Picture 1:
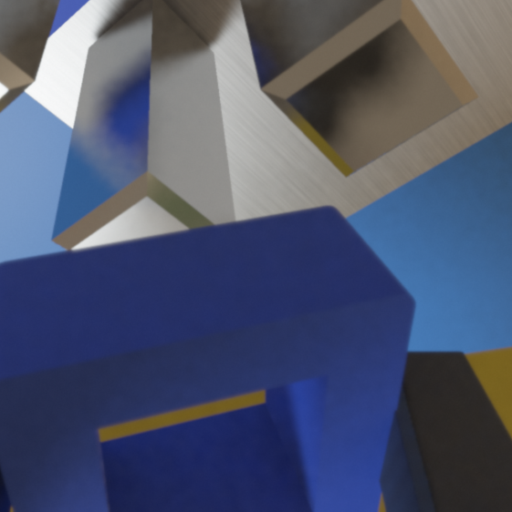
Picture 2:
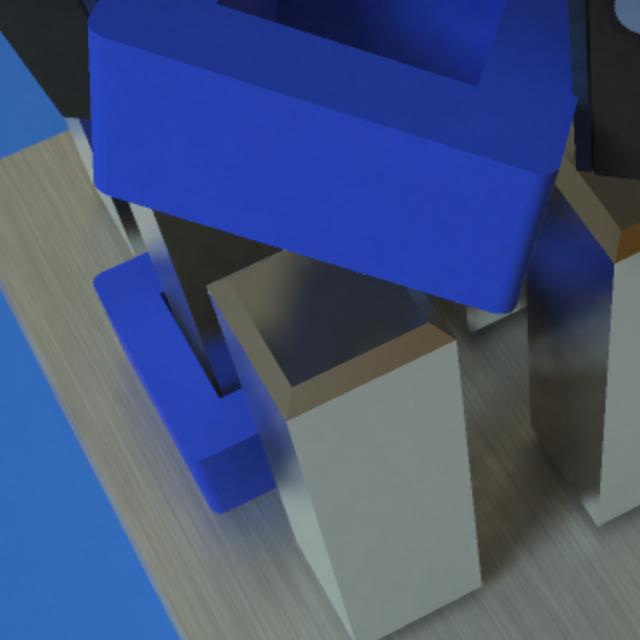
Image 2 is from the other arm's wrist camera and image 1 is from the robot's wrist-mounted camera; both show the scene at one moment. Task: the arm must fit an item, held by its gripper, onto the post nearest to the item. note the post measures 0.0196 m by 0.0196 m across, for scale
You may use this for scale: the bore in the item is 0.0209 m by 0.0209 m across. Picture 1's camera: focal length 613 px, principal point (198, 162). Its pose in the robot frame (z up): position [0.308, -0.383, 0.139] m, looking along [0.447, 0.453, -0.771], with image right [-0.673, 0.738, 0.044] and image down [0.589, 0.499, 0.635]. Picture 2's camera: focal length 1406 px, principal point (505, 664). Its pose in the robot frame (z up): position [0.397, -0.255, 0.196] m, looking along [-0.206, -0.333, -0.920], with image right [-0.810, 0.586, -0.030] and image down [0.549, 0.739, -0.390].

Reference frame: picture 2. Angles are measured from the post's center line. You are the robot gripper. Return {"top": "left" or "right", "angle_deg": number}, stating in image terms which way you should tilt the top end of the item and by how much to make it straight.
{"top": "left", "angle_deg": 16}
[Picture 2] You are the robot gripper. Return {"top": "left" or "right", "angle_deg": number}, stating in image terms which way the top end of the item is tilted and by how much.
{"top": "right", "angle_deg": 16}
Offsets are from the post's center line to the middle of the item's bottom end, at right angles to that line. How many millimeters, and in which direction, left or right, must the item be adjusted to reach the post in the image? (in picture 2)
6.1 mm, left
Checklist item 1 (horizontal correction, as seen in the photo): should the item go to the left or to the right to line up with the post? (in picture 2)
Left
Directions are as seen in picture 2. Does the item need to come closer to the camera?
Yes.
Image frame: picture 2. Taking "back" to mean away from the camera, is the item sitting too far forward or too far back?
too far back
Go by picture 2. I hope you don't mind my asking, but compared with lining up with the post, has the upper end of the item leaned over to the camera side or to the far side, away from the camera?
Far side
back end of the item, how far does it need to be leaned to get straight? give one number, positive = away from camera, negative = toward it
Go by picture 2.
-5°
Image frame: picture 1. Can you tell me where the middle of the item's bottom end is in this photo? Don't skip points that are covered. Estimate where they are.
(181, 360)
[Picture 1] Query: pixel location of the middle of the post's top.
(145, 252)
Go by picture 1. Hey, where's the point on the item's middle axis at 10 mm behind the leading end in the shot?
(204, 433)
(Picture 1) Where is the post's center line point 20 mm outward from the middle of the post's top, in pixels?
(142, 376)
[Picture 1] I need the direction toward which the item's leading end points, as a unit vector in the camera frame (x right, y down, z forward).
[-0.25, -0.46, 0.85]
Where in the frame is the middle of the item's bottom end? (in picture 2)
(356, 124)
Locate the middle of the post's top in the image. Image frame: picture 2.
(326, 300)
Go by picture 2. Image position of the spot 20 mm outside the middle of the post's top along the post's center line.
(294, 161)
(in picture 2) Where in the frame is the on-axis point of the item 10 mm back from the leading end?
(371, 26)
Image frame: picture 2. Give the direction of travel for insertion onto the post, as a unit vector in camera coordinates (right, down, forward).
[0.03, 0.39, 0.92]
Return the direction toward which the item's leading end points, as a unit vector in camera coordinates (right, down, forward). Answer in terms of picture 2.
[-0.22, 0.51, 0.83]
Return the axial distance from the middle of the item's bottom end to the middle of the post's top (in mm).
20.9 mm
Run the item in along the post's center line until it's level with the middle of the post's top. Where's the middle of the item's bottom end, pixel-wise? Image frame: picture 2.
(381, 273)
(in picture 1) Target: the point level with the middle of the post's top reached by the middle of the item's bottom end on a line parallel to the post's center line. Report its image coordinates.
(177, 230)
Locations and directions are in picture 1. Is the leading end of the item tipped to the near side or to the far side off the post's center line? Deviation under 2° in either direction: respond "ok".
far side
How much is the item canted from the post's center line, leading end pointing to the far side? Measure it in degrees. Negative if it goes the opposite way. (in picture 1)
12
